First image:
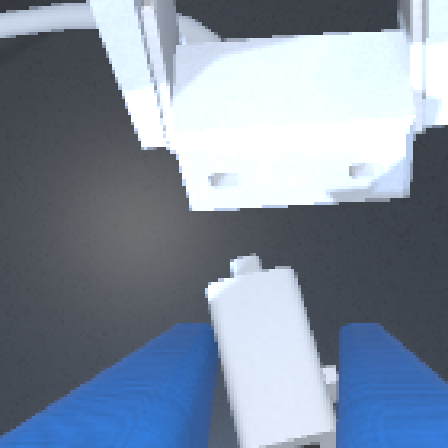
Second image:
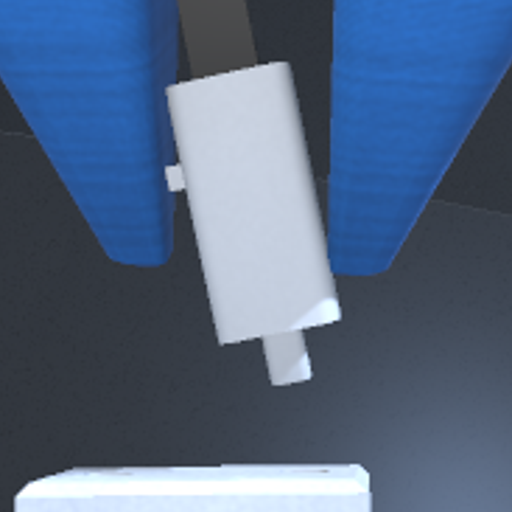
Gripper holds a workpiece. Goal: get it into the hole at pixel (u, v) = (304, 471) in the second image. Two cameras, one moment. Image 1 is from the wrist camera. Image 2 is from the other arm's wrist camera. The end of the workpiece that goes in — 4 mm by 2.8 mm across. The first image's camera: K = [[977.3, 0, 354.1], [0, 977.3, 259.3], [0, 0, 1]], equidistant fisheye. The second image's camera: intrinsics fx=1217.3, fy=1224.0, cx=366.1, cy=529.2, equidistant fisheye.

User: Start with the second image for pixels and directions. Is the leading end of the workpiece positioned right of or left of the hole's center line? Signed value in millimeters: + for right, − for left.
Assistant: -1.1

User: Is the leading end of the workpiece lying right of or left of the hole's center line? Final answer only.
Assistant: left

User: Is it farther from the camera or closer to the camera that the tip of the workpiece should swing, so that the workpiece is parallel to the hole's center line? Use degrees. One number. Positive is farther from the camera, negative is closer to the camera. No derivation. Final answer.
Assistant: -9

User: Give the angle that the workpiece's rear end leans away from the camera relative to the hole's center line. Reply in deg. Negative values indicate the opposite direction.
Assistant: -9

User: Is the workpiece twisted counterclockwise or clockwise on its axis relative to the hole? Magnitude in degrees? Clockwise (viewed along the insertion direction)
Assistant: Can't tell exactly from this view: probably between 18° clockwise and 15° counterclockwise. A closer look or another angle would help.

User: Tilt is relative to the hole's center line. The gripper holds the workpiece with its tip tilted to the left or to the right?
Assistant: The tip is tilted to the right.

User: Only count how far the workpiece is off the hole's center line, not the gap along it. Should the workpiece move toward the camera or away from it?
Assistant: toward

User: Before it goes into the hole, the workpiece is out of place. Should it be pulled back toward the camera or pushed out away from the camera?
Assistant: Pulled back

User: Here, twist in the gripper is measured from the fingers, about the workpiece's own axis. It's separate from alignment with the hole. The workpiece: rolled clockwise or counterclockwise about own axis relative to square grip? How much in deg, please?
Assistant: Unclear from this view: probably between 17° clockwise and 16° counterclockwise. I'd look again from closer, or from another side.
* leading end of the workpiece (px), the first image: x=245, y=262
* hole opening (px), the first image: x=226, y=179
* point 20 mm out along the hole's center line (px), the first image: x=227, y=315
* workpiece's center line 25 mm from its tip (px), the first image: x=284, y=420
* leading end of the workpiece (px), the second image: x=291, y=380
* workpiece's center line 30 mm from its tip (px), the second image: x=228, y=78
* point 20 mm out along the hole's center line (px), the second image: x=302, y=252
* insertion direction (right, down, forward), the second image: [0.01, 0.99, 0.13]
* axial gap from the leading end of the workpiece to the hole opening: 8.2 mm
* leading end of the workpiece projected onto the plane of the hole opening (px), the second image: x=293, y=464
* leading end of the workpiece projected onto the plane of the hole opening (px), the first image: x=244, y=211
